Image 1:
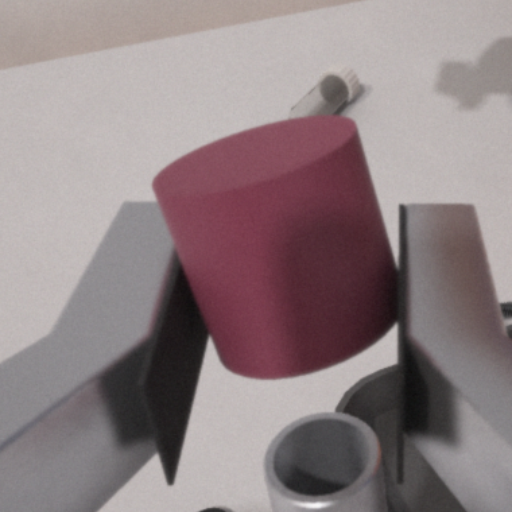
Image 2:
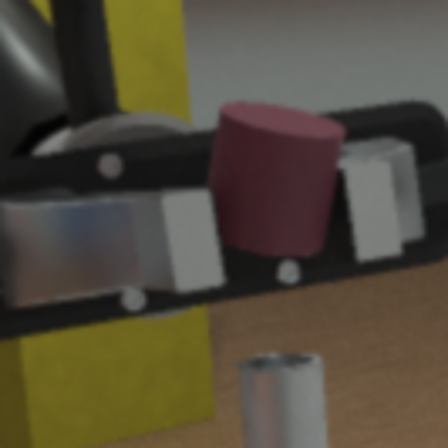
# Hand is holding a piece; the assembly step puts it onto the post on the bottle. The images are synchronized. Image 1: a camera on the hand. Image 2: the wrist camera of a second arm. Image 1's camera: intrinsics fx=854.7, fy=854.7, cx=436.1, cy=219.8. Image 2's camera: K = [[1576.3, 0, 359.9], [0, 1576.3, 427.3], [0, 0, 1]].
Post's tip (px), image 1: (321,455)
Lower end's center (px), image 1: (313,324)
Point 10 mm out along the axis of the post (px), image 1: (312,402)
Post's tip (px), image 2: (279,361)
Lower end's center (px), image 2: (261,236)
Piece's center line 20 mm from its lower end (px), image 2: (281,125)
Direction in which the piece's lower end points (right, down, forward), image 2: [-0.20, 0.91, 0.38]
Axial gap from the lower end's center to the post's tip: 23 mm
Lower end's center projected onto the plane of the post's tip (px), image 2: (271,362)
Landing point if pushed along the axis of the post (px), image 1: (334,455)
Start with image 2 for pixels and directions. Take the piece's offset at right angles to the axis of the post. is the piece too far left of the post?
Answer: yes
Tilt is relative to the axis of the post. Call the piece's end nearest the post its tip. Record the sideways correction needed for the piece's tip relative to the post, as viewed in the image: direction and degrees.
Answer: Right, 14°
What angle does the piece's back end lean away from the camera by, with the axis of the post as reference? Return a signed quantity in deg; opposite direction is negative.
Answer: -10
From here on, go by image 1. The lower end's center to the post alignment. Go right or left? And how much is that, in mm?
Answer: Left, 2 mm
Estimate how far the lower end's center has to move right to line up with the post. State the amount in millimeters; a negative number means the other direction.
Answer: -2
